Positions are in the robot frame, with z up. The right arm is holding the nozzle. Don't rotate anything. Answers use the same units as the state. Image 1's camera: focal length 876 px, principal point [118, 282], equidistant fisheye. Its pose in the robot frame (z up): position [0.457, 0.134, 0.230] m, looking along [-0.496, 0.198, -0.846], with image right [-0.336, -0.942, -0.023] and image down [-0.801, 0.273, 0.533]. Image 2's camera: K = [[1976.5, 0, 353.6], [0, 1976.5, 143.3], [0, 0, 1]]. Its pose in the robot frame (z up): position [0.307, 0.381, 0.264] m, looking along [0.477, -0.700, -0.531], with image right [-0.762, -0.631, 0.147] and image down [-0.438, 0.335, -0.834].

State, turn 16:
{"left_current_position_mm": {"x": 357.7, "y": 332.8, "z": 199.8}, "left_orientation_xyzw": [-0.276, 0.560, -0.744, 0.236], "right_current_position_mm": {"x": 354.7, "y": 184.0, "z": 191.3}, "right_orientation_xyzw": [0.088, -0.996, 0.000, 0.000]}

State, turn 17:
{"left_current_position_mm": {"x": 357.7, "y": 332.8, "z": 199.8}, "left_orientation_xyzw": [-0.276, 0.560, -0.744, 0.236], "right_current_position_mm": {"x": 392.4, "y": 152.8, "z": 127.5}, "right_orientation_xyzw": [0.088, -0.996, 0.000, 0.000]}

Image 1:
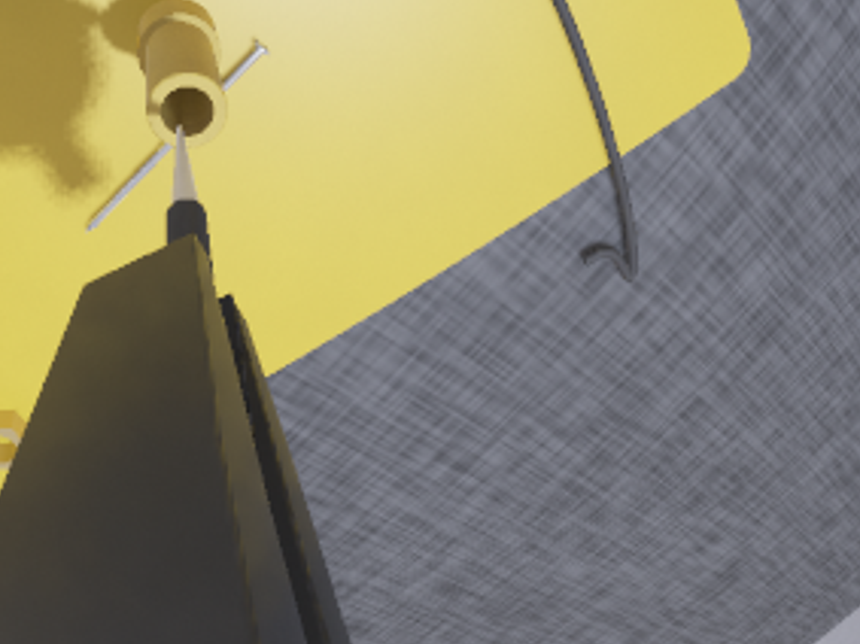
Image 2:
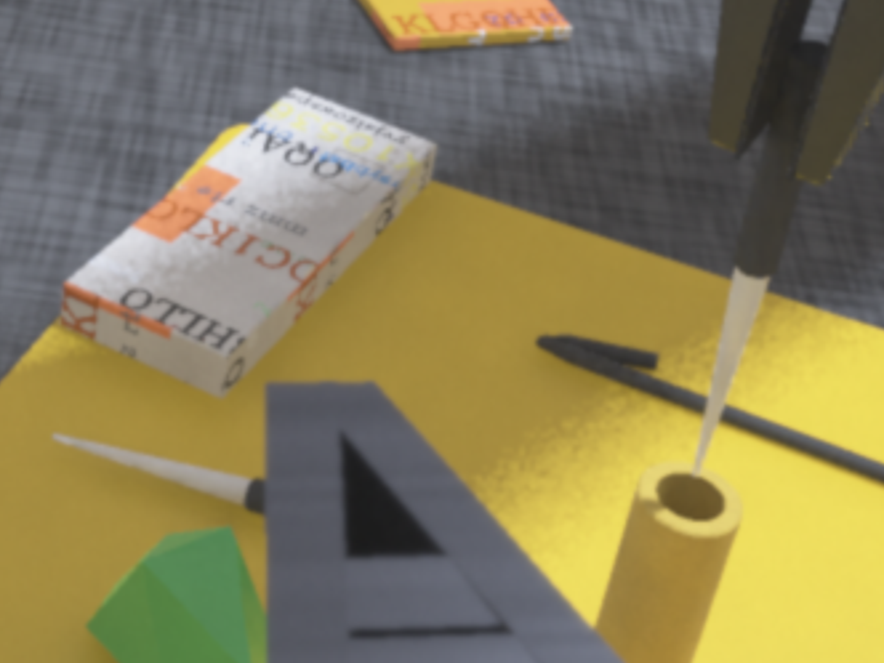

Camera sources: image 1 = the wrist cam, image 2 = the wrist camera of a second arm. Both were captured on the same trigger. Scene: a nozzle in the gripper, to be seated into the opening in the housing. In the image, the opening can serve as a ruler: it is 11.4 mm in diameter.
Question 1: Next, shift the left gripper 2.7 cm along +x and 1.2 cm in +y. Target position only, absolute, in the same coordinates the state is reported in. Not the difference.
{"x": 384.7, "y": 344.8, "z": 199.8}

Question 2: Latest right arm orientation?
[0.088, -0.996, 0.000, 0.000]
